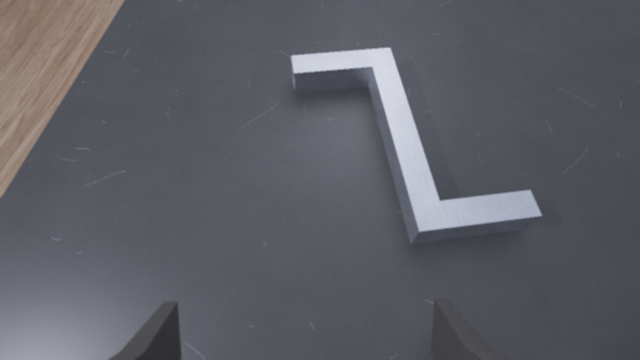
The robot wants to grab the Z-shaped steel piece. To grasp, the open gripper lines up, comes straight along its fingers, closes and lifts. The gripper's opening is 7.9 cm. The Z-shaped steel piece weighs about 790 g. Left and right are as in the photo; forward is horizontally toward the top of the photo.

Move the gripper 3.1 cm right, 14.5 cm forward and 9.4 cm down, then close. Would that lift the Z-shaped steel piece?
No

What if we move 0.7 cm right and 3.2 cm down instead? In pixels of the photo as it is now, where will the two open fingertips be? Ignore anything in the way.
(222, 342) and (426, 339)

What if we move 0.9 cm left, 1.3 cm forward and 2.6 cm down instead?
(180, 303) and (384, 301)

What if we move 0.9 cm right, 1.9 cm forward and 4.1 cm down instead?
(236, 297) and (420, 295)

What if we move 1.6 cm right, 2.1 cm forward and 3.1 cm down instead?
(249, 285) and (441, 283)

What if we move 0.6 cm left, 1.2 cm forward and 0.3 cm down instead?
(170, 294) and (406, 291)

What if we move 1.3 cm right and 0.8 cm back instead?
(219, 359) and (479, 355)
